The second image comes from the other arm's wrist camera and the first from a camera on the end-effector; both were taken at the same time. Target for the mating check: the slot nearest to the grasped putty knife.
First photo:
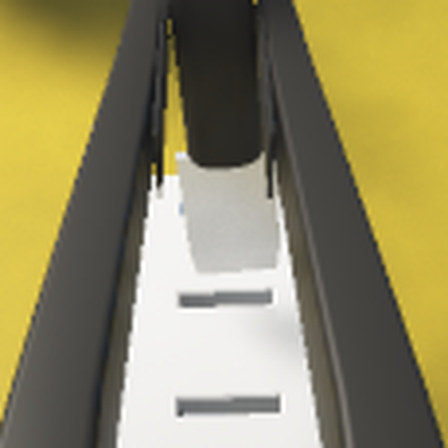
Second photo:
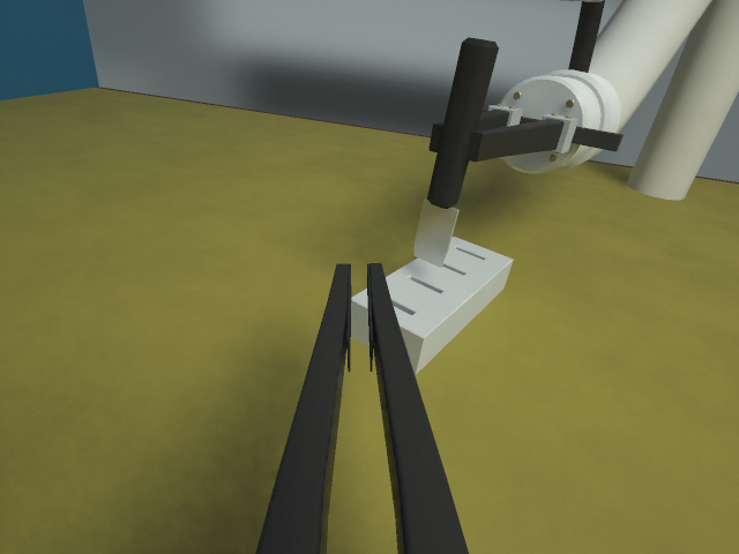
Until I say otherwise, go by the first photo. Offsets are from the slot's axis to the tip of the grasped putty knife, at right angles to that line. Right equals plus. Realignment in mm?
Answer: -3 mm
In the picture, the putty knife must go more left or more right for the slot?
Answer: More left
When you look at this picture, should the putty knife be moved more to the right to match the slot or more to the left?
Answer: left
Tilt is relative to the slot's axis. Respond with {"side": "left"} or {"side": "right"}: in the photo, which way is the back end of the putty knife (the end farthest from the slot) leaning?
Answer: {"side": "left"}
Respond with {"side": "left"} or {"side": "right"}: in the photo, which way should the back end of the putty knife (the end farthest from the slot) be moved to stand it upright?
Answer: {"side": "right"}
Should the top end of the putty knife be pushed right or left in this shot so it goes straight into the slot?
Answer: Right.
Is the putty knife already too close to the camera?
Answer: Yes
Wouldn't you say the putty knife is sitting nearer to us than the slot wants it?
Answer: Yes
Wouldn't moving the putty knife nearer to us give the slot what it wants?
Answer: No
